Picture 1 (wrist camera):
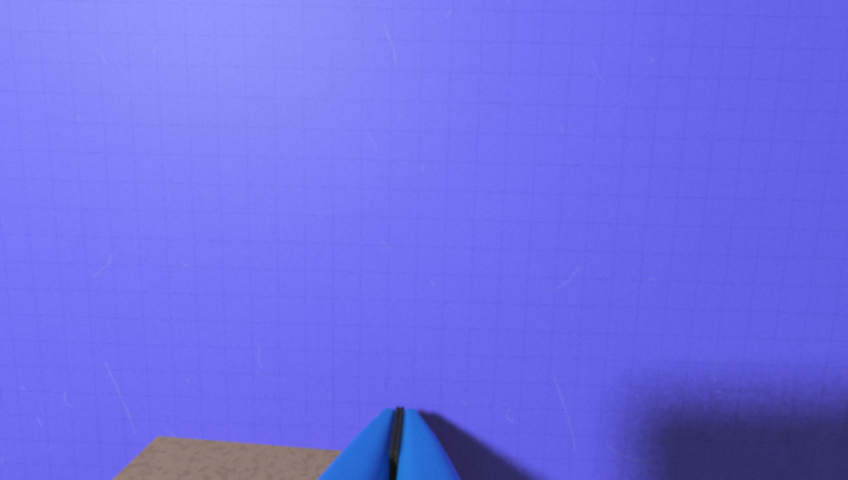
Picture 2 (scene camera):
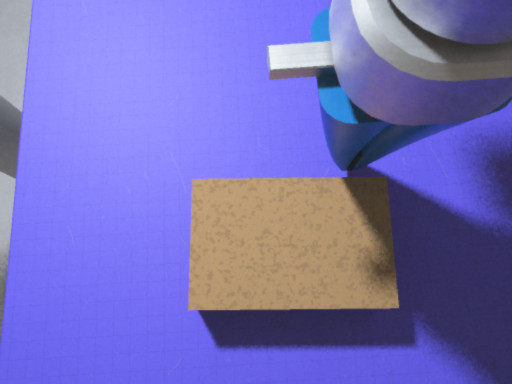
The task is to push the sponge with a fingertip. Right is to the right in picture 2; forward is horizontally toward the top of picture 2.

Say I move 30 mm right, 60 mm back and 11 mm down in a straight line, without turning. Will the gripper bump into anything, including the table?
Yes
